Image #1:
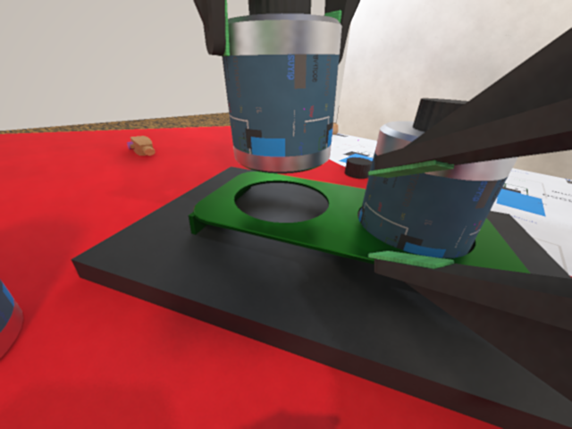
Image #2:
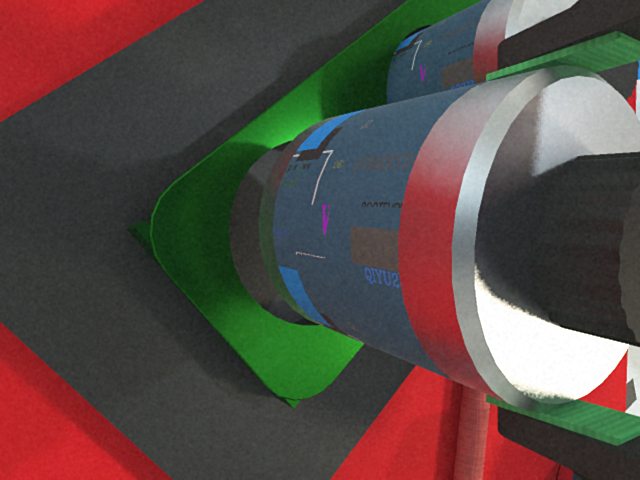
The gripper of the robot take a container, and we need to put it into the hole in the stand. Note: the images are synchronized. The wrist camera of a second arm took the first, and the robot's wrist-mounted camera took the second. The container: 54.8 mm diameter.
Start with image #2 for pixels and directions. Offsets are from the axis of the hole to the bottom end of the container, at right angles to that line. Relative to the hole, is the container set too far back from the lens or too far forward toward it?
Too far forward toward the lens, 4.7 mm.
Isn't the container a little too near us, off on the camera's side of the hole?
Yes
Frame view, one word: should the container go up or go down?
down
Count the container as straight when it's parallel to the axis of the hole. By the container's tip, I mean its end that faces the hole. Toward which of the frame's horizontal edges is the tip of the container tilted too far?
Toward the top edge
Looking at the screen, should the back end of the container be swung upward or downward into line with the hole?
upward
